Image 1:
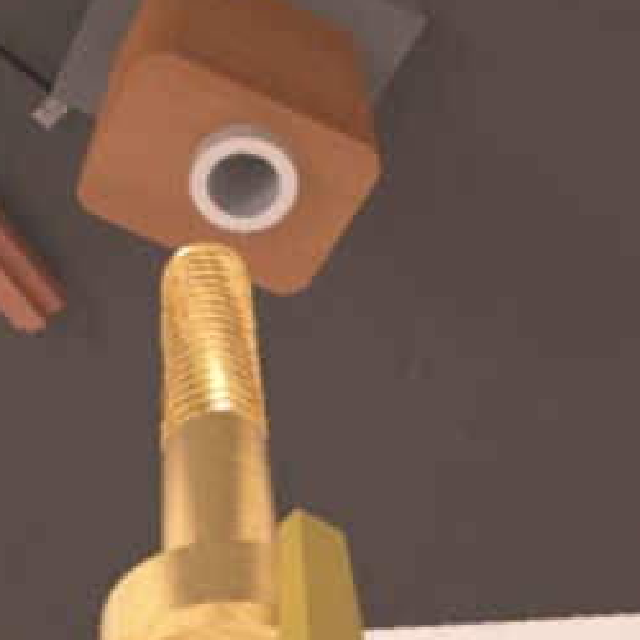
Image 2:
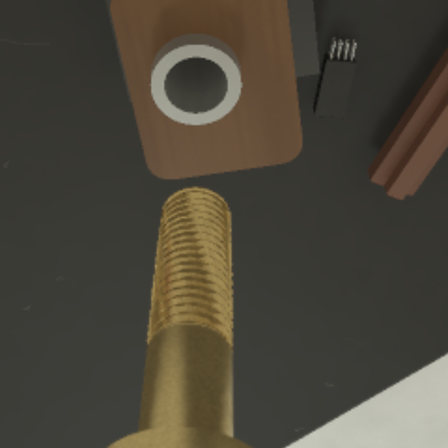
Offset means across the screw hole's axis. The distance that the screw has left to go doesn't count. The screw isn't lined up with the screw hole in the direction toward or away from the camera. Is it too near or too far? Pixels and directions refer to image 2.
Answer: Too far

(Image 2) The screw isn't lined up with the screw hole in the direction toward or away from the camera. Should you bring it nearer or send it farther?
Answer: Nearer

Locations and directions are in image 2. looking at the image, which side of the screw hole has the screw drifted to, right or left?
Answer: left

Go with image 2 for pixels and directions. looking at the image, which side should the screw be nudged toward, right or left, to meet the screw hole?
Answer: right

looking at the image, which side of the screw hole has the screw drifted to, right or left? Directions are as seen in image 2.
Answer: left

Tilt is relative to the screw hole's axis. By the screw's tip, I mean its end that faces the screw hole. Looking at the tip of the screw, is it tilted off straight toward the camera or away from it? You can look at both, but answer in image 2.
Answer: Away

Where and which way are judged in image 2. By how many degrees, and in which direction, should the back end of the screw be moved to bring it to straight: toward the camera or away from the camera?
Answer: 4°, away from the camera

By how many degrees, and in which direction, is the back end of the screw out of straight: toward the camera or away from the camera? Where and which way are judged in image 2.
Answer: 4°, toward the camera

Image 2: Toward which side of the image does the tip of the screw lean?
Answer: Right

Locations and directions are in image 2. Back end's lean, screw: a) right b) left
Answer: b
